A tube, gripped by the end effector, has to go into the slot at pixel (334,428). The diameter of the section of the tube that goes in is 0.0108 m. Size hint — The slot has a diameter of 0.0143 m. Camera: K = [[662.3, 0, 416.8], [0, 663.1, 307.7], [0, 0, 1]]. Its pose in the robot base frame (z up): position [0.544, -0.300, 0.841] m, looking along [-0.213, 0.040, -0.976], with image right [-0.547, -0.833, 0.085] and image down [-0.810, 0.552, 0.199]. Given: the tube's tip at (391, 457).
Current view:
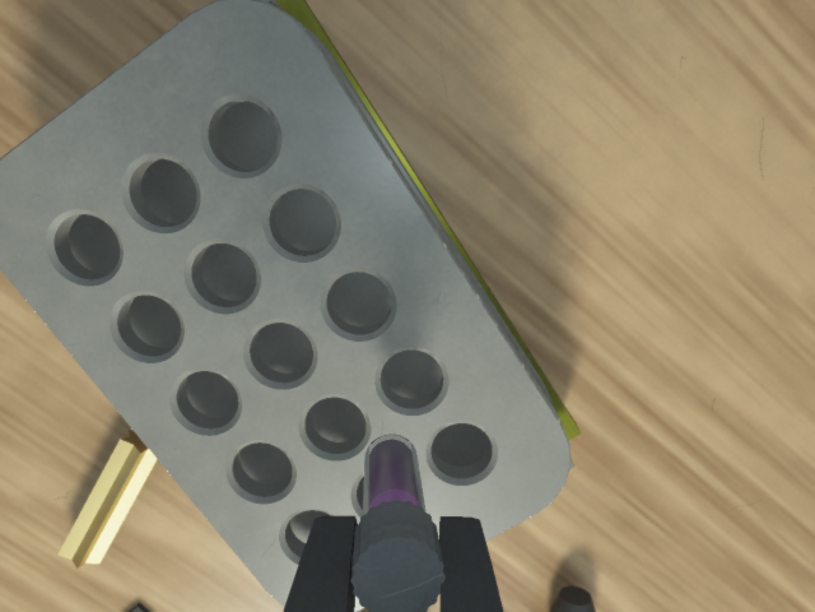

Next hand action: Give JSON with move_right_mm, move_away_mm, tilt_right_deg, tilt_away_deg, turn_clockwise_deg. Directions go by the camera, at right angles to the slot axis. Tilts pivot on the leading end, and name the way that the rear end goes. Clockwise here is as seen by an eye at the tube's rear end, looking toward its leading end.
{"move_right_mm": -13.2, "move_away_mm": 4.7, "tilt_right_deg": -4, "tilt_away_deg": 5, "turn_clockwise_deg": 0}

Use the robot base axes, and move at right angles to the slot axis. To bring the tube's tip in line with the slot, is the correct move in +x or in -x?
+x

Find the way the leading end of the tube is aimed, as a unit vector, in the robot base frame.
[-0.01, -0.02, -1.00]

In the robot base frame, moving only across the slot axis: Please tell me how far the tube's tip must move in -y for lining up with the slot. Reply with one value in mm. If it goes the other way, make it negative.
-12.5

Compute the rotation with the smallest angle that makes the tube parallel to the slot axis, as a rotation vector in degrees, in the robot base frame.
[-6, -1, 0]

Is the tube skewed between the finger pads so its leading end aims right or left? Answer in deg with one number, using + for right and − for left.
-4.8

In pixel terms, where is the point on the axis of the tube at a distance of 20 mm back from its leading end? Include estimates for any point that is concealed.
(393, 505)

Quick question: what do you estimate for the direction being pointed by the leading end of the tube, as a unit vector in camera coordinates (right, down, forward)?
[-0.06, -0.20, 0.98]

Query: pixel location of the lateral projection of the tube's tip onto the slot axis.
(323, 463)

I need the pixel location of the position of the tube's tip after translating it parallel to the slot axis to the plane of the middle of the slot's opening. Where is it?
(395, 422)

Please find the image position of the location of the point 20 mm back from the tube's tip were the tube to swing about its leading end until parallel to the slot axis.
(384, 512)

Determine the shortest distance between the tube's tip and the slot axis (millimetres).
14.0 mm
